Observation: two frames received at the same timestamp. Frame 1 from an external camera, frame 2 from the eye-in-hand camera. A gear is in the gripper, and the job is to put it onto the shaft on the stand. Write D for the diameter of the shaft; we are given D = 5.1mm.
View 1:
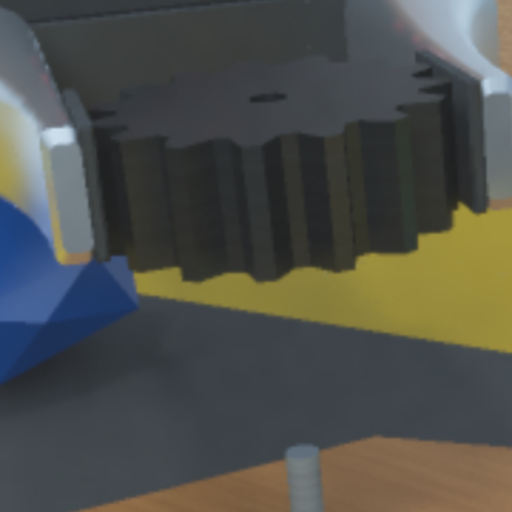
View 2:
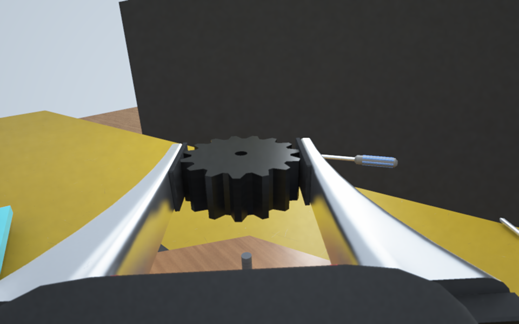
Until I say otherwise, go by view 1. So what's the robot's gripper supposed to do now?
It's lined up and straight, so guide it straight on.
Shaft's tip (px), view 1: [302, 452]
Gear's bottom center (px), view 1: [281, 224]
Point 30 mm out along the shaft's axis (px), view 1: [284, 256]
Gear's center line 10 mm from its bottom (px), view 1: [274, 153]
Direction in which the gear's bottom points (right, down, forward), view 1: [0.08, 0.89, 0.45]
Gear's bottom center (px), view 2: [242, 190]
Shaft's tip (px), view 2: [246, 255]
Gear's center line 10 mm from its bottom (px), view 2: [241, 170]
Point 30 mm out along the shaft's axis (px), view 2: [243, 200]
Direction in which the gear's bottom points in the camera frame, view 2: [0.02, 0.92, 0.38]
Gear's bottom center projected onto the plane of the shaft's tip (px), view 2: [246, 255]
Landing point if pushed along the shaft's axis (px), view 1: [302, 452]
